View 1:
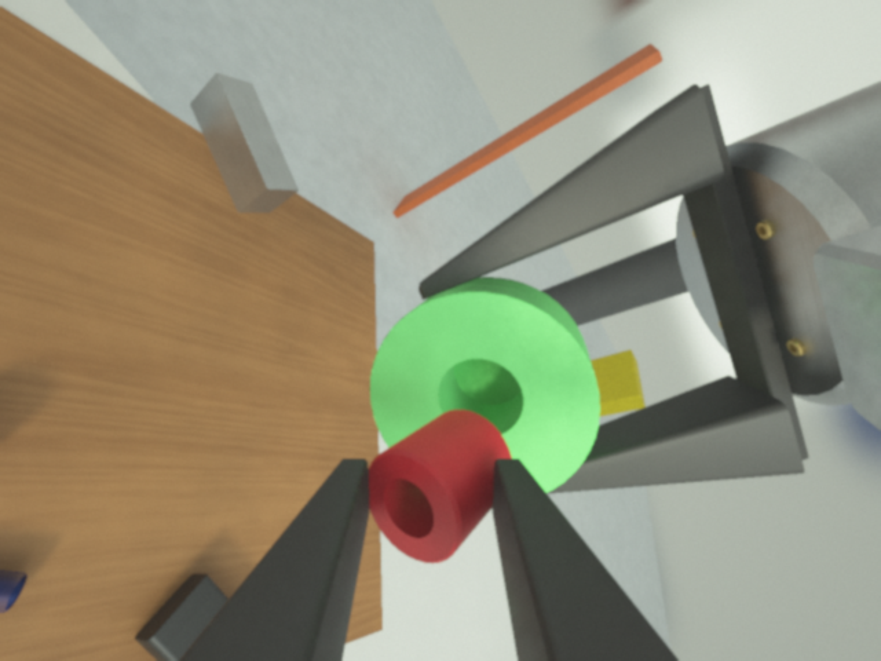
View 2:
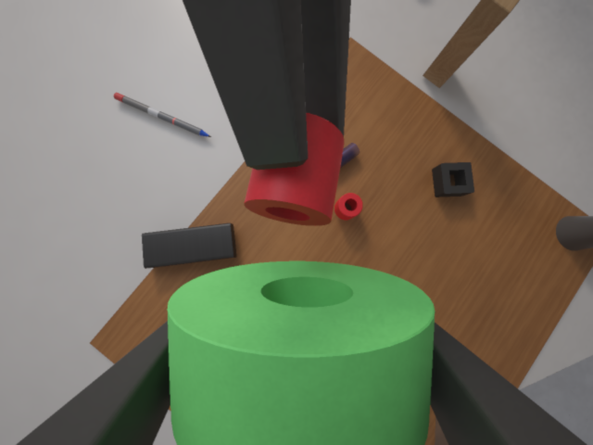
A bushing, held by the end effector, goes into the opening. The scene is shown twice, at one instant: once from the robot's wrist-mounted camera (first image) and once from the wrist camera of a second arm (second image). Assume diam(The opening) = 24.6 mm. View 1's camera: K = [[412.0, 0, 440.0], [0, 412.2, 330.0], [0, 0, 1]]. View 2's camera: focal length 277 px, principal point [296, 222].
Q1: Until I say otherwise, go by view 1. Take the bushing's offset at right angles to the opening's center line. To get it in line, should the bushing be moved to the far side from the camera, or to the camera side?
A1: To the camera side, 5.4 mm.

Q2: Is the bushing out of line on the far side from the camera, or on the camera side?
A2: On the far side from the camera, 5.4 mm.

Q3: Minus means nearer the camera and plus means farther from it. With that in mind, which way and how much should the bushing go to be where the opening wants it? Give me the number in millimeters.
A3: -5.4 mm

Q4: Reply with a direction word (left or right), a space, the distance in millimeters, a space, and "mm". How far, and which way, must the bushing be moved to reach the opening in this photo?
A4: left 1.8 mm

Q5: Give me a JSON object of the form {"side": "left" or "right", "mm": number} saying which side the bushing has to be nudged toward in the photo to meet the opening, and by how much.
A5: {"side": "left", "mm": 1.8}

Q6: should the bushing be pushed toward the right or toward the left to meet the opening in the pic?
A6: toward the left

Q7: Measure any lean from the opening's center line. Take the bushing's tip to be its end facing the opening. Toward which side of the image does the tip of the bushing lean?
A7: Right
